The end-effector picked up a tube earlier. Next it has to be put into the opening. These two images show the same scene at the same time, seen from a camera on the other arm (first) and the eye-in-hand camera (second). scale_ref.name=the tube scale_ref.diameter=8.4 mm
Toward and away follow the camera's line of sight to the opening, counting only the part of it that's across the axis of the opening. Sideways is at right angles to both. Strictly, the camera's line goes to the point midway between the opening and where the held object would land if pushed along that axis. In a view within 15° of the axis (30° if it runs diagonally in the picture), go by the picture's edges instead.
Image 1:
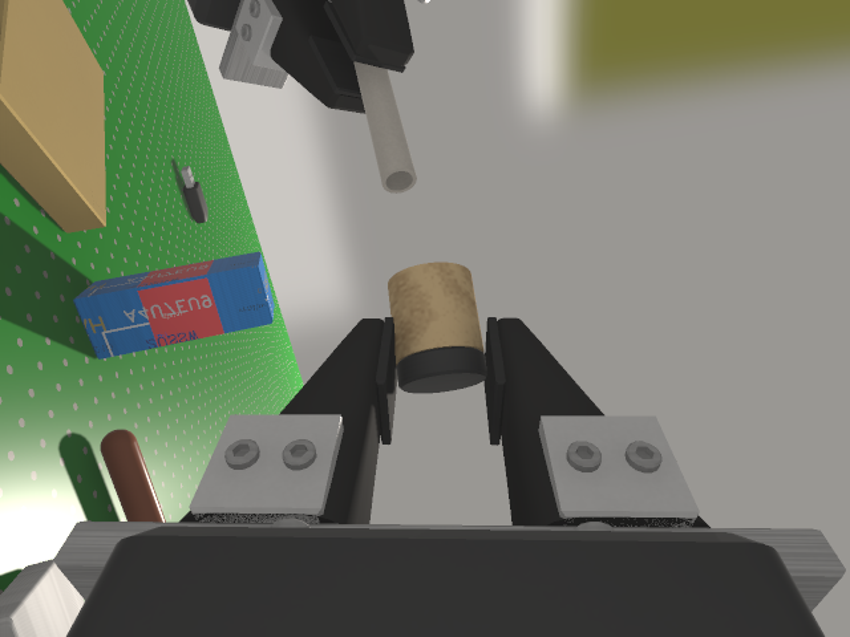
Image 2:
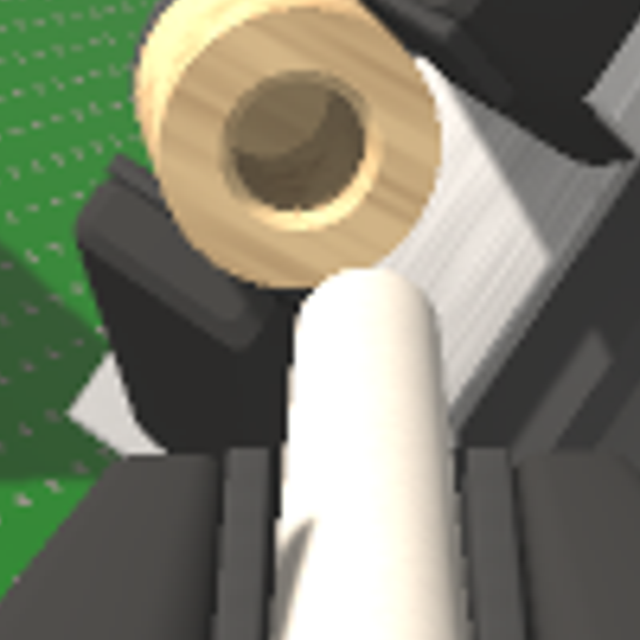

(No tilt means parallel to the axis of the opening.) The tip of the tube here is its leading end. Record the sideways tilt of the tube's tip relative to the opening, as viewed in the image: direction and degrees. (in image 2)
Right, 8°
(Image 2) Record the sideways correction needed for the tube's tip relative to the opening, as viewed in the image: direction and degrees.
Left, 8°
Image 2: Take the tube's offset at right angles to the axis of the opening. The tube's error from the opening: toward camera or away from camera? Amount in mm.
Away from camera, 4.8 mm.
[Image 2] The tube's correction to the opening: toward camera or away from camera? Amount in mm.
Toward camera, 4.8 mm.
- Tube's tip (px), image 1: [399, 181]
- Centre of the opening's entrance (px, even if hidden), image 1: [429, 280]
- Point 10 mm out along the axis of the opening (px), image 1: [424, 241]
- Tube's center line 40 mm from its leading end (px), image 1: [371, 70]
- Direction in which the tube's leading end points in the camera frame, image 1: [0.21, 0.87, -0.44]
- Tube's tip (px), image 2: [367, 337]
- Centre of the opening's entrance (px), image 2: [300, 150]
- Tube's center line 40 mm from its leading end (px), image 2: [369, 619]
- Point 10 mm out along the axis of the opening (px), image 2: [322, 187]
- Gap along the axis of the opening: 24.9 mm
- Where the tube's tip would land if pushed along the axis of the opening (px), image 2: [307, 226]
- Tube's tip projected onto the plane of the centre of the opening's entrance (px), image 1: [411, 276]
